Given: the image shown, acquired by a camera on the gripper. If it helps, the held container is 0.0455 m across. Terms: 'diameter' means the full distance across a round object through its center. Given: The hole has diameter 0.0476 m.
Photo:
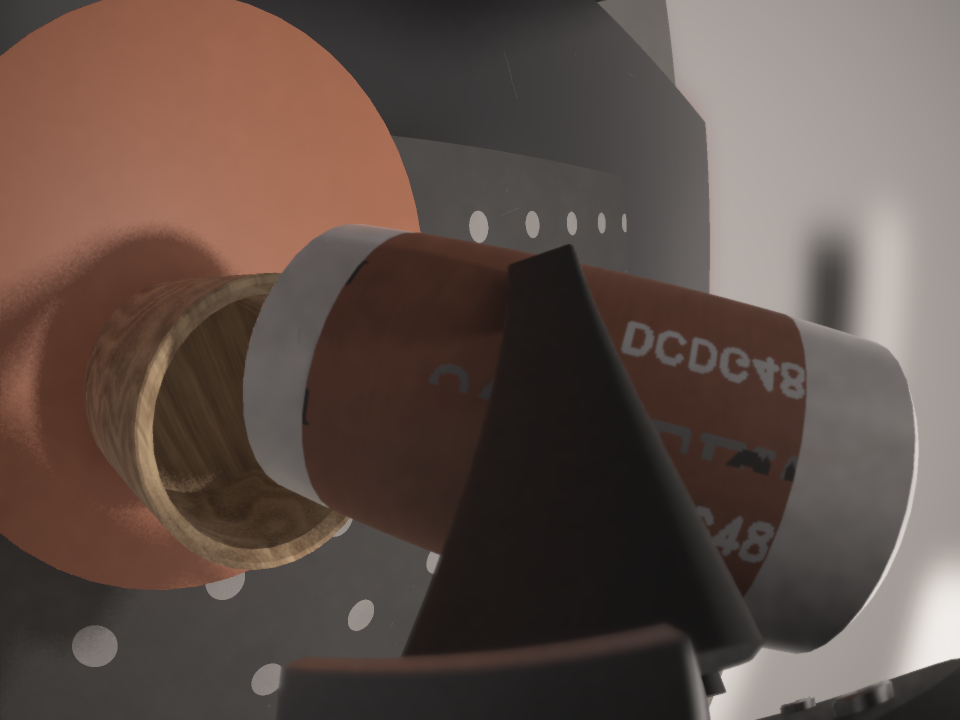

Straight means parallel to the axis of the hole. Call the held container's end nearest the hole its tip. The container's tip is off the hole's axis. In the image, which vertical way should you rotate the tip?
Down

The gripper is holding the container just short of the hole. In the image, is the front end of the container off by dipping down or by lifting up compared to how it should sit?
up

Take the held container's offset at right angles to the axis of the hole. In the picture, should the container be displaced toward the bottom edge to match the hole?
Yes

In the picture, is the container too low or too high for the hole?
It's too high in the picture.

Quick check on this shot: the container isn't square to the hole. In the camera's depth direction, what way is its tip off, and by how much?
Toward the camera, 19°

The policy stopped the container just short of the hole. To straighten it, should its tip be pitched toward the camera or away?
Its tip should be pitched away from the camera.

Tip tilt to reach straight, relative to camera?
19° away from the camera.

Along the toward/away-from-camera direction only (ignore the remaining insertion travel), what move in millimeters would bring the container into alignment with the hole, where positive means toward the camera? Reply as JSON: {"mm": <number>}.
{"mm": 0.7}
